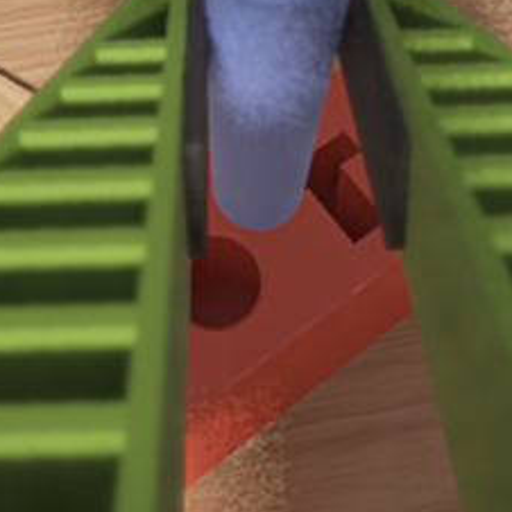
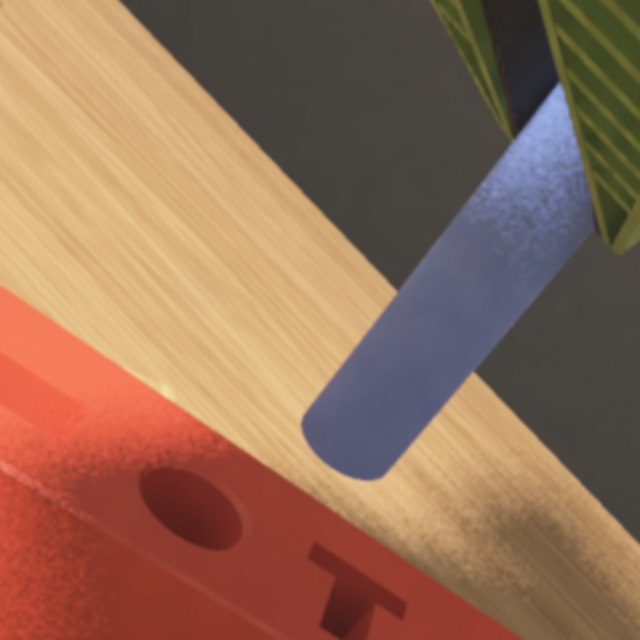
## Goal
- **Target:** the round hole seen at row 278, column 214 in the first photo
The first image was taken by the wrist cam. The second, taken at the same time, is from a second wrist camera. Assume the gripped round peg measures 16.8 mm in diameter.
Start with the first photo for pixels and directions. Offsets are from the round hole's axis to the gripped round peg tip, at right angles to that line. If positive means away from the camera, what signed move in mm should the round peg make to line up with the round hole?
-8 mm

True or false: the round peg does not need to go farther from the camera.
True

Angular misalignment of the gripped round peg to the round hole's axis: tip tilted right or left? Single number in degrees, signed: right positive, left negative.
-1.0

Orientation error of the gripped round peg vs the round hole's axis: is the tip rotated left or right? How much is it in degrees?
Left, 1.0°

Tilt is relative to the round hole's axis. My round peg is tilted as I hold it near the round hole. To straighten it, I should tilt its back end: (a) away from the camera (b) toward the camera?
a
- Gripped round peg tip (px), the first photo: (257, 183)
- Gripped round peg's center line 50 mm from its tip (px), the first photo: (268, 75)
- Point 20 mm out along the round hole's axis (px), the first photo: (211, 239)
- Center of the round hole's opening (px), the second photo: (196, 504)
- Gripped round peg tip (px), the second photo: (347, 442)
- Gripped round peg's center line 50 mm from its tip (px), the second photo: (522, 225)
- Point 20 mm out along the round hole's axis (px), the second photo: (266, 423)
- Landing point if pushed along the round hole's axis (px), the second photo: (261, 537)
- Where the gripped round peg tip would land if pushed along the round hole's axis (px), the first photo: (257, 236)
